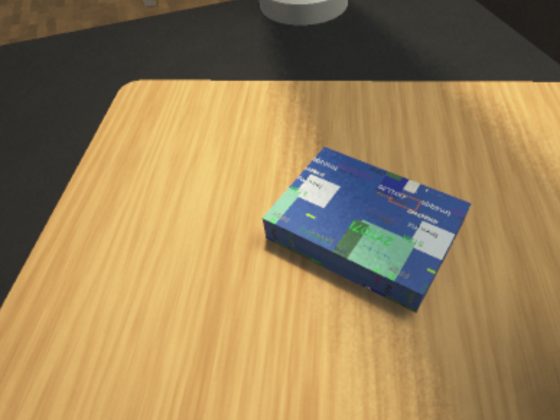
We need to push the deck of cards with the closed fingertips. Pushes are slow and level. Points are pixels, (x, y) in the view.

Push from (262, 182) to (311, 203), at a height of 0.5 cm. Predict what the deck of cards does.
It slides along with almost no turn.
